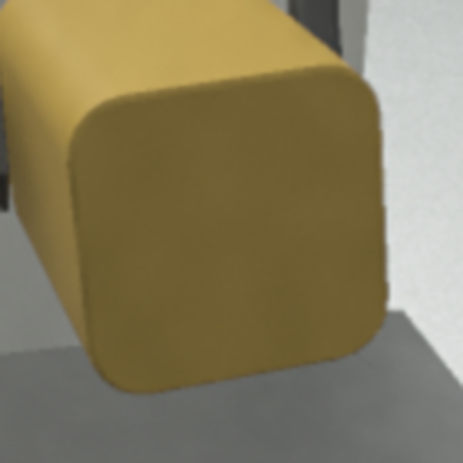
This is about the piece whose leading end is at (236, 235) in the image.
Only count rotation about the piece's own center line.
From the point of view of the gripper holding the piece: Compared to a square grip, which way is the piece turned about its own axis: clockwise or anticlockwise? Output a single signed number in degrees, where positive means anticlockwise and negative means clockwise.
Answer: -5

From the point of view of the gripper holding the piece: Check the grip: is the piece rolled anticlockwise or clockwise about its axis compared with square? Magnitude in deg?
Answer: Clockwise, 5 degrees
